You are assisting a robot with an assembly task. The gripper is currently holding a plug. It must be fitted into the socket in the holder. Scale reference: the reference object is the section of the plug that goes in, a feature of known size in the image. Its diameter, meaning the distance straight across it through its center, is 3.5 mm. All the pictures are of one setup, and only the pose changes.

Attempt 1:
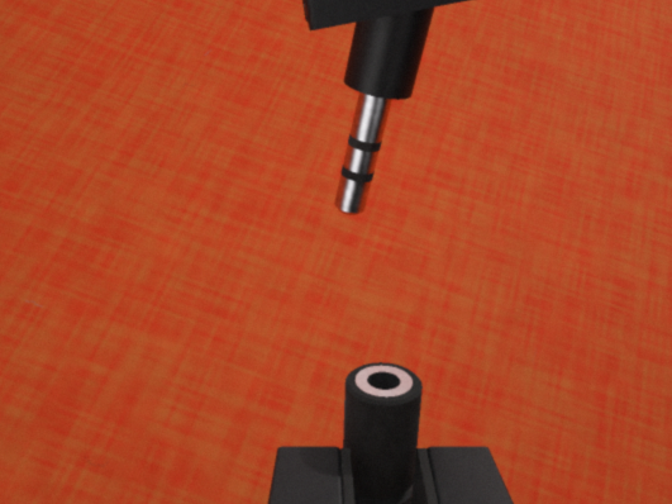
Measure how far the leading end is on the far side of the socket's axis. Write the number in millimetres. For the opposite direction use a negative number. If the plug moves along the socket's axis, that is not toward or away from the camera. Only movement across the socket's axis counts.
-1

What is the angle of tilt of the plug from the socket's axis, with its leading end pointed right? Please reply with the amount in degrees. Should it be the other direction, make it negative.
-11

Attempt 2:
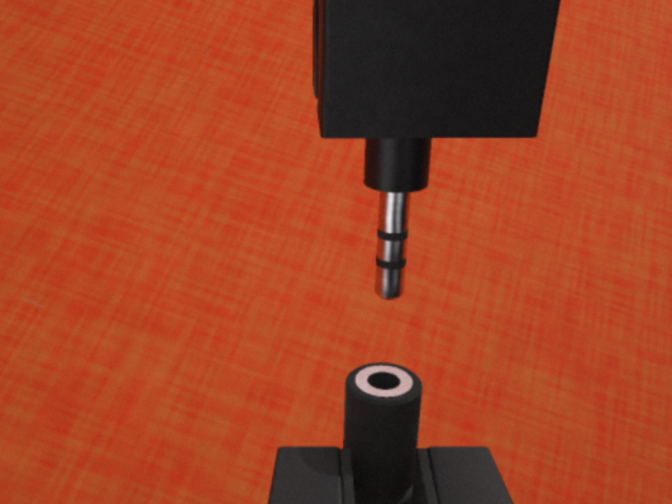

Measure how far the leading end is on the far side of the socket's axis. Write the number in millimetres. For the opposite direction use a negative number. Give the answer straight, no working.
0

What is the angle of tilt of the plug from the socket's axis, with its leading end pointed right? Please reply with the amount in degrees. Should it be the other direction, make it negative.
0

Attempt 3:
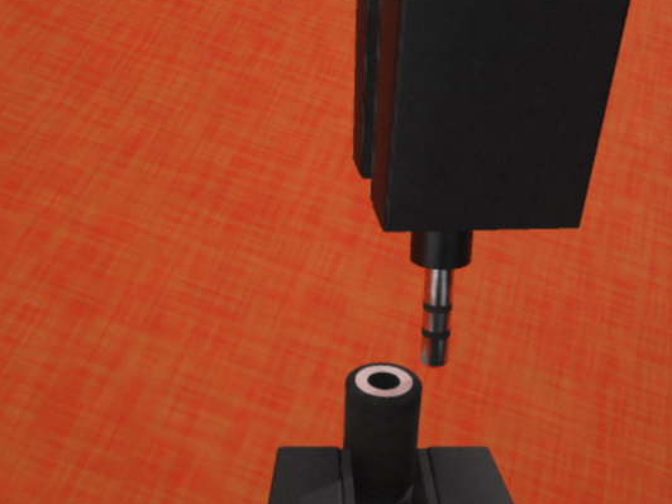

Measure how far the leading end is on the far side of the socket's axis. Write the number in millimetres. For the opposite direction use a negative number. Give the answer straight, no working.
1

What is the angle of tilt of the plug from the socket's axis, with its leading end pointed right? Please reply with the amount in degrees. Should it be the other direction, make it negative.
2

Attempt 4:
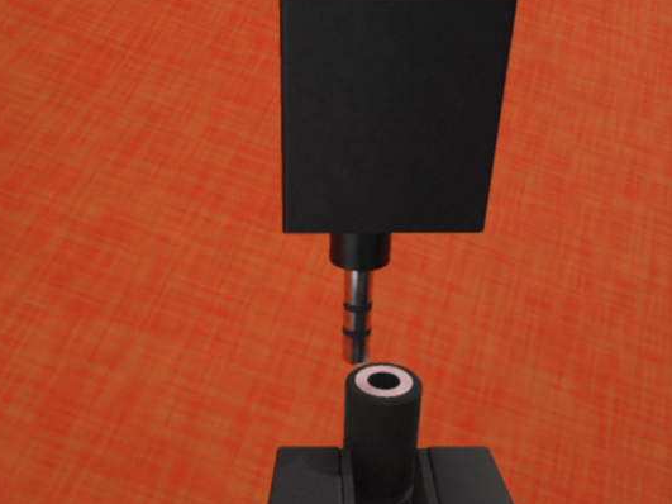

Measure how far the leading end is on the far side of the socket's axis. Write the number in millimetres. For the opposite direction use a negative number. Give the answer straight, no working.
0

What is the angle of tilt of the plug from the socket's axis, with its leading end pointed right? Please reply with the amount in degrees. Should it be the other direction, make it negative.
0

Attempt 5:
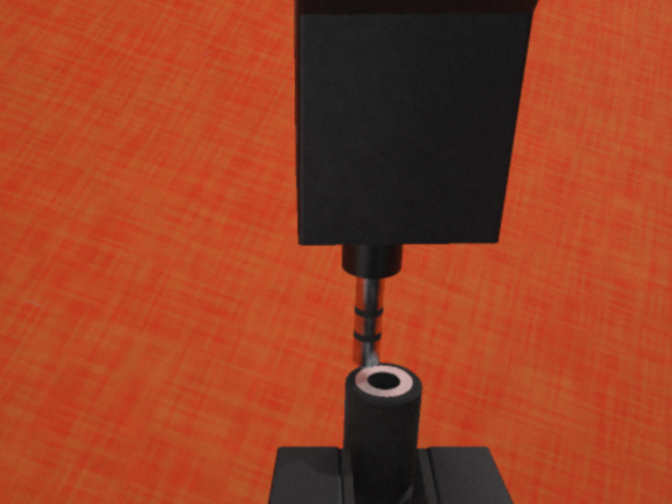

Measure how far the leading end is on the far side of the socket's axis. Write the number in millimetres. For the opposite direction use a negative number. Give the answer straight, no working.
2

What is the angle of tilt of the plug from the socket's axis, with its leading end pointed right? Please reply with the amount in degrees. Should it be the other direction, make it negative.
-1

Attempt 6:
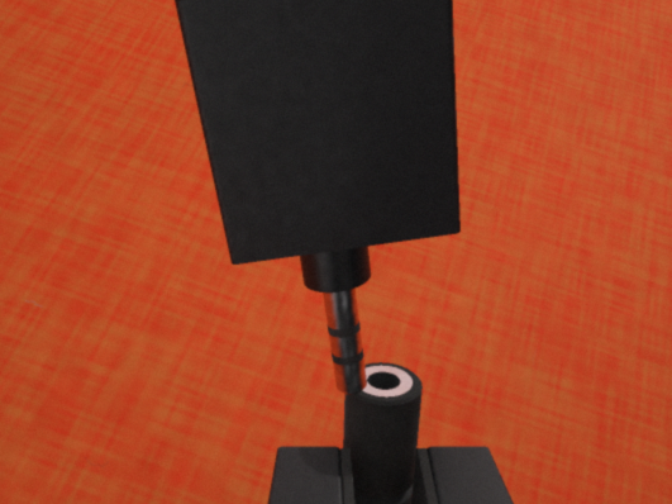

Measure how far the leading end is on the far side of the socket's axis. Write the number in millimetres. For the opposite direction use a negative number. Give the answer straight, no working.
-9

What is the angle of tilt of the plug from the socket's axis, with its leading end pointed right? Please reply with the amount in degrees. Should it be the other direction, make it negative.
8

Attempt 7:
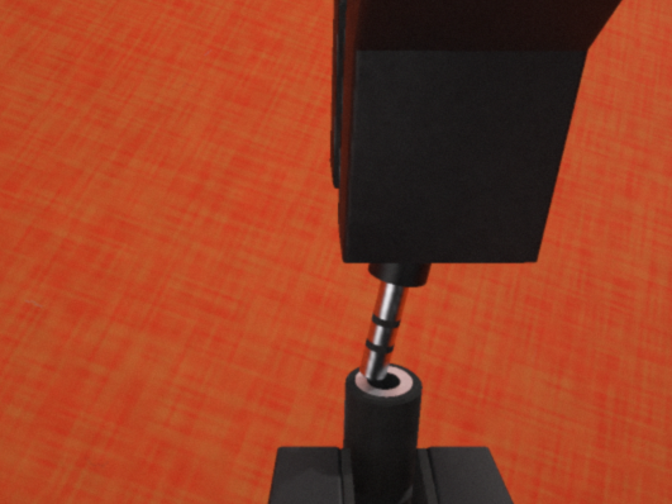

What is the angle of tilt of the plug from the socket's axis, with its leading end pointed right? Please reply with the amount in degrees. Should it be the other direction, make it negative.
-10

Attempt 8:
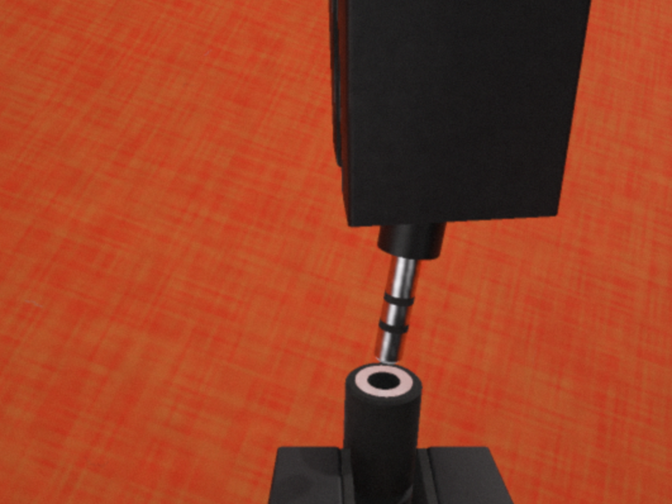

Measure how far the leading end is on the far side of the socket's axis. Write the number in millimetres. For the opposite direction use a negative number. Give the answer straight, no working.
-3

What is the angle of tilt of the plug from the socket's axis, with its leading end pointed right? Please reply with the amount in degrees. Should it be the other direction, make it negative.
-7
